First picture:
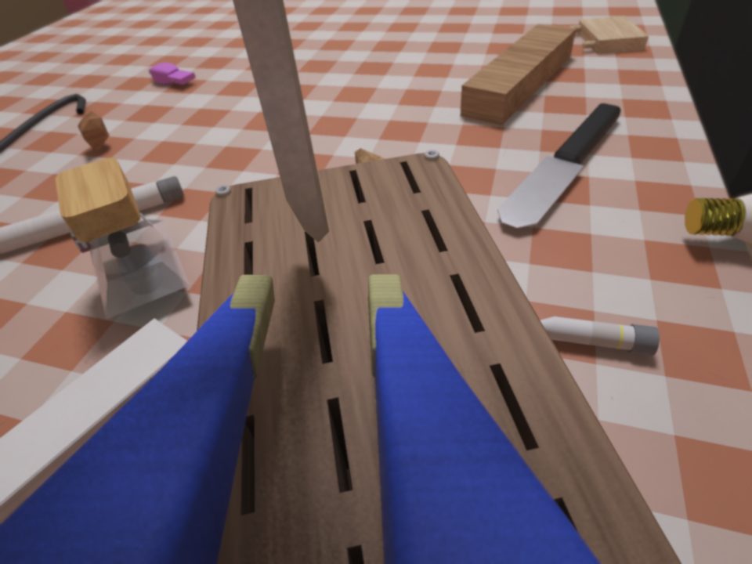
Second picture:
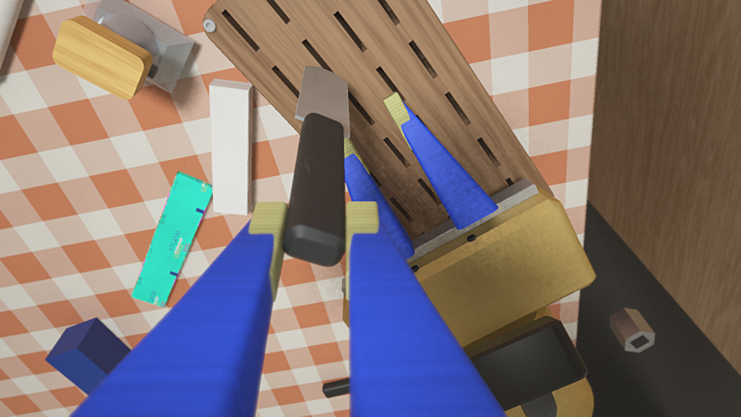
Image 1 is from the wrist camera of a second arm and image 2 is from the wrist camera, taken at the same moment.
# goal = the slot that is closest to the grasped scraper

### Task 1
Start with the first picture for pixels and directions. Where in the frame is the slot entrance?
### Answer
(311, 252)

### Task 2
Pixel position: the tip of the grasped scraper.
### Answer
(311, 235)

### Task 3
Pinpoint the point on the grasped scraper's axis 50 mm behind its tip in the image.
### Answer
(272, 70)

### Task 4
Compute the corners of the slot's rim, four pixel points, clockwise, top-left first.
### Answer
(304, 231), (312, 230), (319, 275), (310, 276)

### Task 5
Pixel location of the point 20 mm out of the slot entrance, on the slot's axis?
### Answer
(300, 202)

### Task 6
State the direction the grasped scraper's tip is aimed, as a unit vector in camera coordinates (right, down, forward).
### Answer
[0.08, 0.68, 0.73]

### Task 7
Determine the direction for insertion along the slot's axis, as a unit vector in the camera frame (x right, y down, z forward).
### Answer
[0.08, 0.70, 0.71]

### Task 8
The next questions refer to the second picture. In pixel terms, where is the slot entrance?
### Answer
(319, 59)

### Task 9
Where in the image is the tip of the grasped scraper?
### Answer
(326, 70)

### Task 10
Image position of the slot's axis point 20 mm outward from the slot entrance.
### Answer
(316, 69)

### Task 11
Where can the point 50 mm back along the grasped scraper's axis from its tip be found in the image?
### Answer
(324, 108)

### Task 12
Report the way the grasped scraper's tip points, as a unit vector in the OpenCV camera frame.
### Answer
[-0.06, -0.56, 0.83]

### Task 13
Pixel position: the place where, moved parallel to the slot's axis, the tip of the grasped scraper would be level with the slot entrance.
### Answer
(327, 64)

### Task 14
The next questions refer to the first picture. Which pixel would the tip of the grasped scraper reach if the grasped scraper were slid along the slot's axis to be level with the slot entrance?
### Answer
(317, 261)

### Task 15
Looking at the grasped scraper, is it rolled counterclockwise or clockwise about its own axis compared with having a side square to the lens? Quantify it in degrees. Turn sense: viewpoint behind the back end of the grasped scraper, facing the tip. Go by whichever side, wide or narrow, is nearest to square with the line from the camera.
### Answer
Counterclockwise, 25 deg

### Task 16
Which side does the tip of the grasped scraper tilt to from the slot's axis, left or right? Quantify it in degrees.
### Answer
Right, 1 deg

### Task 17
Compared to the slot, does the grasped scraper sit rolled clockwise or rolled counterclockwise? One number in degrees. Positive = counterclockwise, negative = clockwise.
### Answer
28

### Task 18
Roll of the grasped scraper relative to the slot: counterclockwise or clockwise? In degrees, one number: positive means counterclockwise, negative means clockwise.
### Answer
28

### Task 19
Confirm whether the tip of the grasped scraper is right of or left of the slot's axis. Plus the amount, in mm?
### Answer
Right, 1.2 mm

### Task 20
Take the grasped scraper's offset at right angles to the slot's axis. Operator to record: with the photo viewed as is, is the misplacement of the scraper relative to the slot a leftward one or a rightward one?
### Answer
Rightward

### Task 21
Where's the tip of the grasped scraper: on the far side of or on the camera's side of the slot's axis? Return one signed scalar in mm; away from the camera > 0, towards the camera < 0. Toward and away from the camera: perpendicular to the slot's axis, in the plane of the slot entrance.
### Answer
-4.9

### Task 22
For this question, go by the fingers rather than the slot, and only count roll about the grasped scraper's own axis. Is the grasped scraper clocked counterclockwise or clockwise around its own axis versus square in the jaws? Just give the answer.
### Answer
Clockwise

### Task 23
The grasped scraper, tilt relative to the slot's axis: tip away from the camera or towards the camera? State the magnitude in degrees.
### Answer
Away, 2 deg

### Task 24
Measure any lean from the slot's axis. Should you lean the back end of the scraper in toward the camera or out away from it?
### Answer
away
